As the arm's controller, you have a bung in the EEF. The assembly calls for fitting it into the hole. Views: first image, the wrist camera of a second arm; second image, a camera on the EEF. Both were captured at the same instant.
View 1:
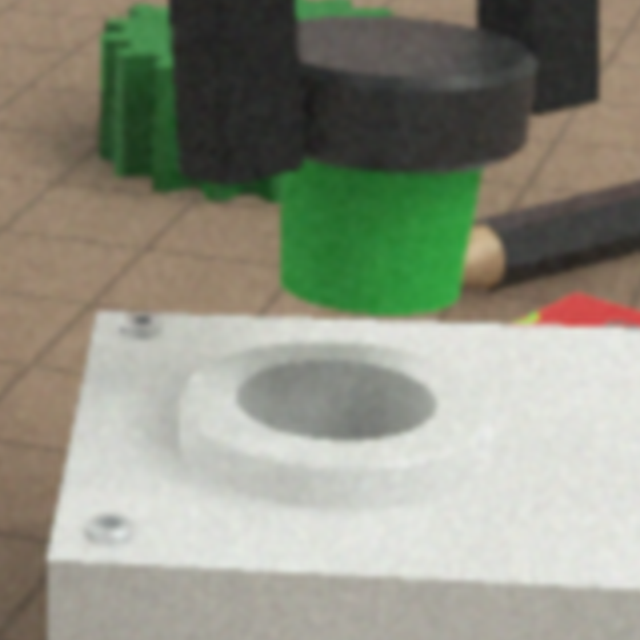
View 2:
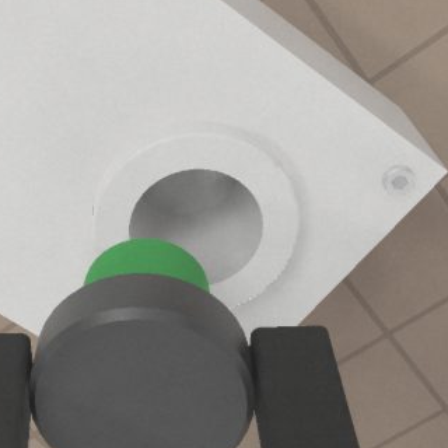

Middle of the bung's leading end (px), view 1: x=368, y=285
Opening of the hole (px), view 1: x=335, y=399
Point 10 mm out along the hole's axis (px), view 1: x=341, y=309
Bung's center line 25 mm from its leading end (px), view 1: x=393, y=50
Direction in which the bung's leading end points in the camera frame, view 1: [-0.01, 0.92, 0.39]
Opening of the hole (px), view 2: x=195, y=229
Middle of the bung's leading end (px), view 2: x=146, y=292
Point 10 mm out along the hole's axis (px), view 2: x=201, y=263
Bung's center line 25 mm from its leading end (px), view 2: x=140, y=403
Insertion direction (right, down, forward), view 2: [-0.01, -0.46, 0.89]
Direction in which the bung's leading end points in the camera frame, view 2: [0.06, -0.48, 0.88]
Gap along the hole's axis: 9 mm
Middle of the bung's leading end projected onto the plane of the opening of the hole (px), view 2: x=144, y=261
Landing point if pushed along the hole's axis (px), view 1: x=363, y=365

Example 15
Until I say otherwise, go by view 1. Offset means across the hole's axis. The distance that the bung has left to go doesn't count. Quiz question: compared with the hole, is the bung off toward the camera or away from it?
Away from it

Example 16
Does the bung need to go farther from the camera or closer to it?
Closer to the camera, by 9 mm.

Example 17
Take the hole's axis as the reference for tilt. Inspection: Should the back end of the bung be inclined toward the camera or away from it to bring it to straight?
The back end should be inclined 3° toward the camera.

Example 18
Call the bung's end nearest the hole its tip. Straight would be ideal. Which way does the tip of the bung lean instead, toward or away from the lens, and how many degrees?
Toward the lens, 3°

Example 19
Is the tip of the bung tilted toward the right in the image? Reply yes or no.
no

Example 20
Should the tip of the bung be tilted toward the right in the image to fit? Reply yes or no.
yes

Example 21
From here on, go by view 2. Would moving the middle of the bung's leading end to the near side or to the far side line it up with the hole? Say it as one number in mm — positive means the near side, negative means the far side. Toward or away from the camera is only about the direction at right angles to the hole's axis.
5
